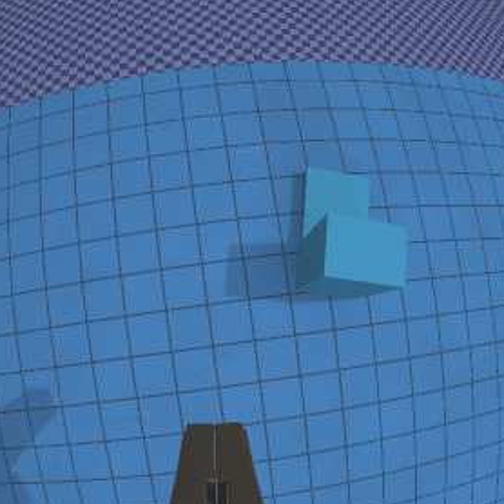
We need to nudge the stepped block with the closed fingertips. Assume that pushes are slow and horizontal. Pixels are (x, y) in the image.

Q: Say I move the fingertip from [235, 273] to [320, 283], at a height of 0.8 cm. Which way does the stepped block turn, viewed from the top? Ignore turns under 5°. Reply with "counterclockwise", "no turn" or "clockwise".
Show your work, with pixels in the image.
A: In the image, it goes mostly right.
The center of mass is at [343, 249]. Projected to the push's height, it's at [333, 256].
The push's line passes below the center of mass.
Pushing right, below the center of mass, turns it counterclockwise.
Answer: counterclockwise
